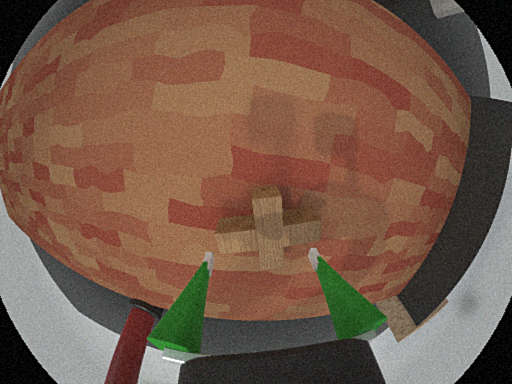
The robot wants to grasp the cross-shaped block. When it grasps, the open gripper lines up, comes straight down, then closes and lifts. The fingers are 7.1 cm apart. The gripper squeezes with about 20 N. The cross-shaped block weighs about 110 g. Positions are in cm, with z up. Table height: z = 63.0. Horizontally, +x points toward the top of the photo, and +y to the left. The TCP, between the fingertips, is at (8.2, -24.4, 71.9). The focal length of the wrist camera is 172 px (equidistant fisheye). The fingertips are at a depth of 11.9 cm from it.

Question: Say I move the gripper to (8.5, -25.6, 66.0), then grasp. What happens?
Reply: It's held firmly, and lifts cleanly.

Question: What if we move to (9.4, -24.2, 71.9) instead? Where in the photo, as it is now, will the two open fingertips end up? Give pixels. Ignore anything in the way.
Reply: (208, 242) and (308, 239)

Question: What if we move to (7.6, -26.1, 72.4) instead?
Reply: (236, 266) and (328, 259)
